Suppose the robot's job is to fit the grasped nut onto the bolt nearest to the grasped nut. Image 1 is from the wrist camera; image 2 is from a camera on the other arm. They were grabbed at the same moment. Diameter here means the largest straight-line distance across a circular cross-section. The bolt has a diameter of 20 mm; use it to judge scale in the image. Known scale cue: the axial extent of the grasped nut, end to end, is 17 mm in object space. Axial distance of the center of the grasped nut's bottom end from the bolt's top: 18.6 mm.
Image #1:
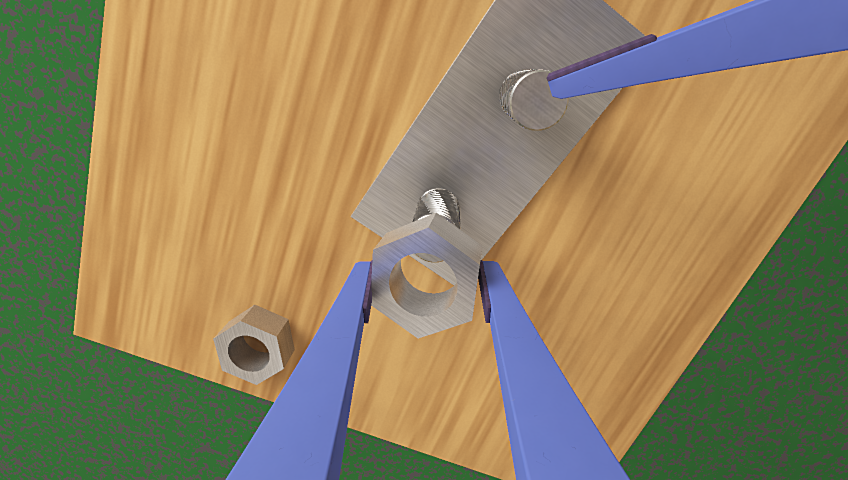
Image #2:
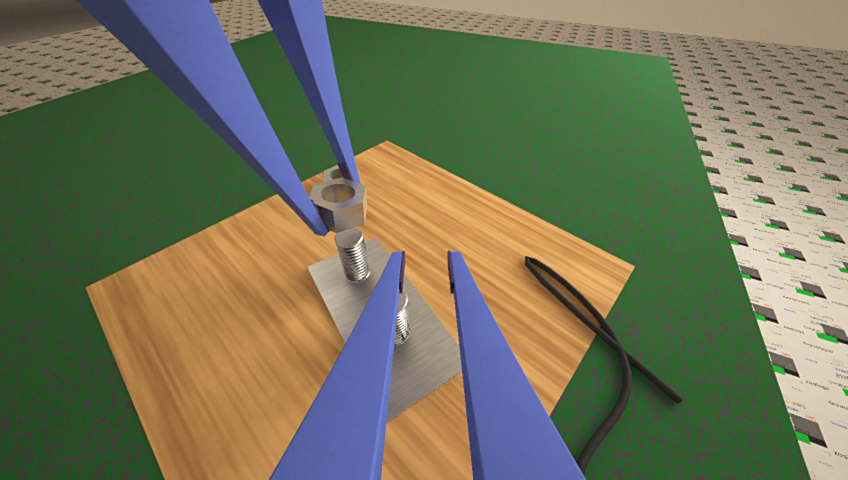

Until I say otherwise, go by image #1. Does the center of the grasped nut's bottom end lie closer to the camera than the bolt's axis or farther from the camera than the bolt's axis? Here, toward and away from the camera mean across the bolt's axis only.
Farther
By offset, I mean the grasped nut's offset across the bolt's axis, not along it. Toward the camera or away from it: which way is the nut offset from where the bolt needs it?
Away
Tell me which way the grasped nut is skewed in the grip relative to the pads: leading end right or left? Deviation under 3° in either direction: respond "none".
Right
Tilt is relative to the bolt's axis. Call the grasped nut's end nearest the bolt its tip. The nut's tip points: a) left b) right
b
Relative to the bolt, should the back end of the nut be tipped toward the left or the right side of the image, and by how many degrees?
Toward the right side, 6 degrees
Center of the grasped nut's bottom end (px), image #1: (431, 264)
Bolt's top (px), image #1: (434, 239)
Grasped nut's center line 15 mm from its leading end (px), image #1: (424, 282)
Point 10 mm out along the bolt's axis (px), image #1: (433, 249)
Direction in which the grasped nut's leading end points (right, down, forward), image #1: [0.16, -0.33, 0.93]
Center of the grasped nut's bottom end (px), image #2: (340, 215)
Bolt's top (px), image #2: (348, 236)
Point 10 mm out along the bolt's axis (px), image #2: (346, 225)
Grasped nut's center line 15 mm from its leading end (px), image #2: (338, 195)
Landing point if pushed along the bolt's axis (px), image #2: (345, 235)
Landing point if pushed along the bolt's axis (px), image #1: (434, 245)
